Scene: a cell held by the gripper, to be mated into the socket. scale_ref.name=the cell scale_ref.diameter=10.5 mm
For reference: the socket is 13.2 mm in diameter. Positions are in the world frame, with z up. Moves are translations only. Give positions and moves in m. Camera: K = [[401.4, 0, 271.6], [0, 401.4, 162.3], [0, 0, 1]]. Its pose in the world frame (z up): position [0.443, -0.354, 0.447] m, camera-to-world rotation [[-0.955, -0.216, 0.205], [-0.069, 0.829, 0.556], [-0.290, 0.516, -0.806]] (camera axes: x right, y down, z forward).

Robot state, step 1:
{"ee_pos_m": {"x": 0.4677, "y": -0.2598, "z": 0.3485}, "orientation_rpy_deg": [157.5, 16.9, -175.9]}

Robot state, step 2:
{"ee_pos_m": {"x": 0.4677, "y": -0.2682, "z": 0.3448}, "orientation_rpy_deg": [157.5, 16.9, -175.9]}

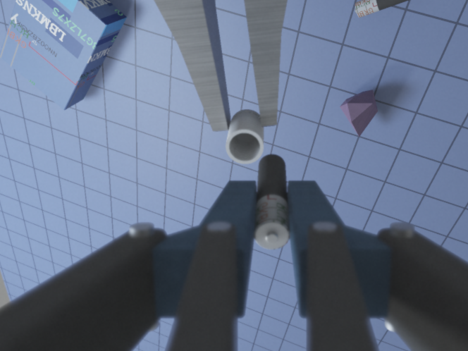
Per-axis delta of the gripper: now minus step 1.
{"x": 0.0000, "y": -0.0084, "z": -0.0037}
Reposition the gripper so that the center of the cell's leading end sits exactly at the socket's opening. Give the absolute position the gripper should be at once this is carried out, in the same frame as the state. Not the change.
{"x": 0.4835, "y": -0.2656, "z": 0.3322}
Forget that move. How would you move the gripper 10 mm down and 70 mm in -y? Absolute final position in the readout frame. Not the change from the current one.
{"x": 0.4677, "y": -0.3382, "z": 0.3348}
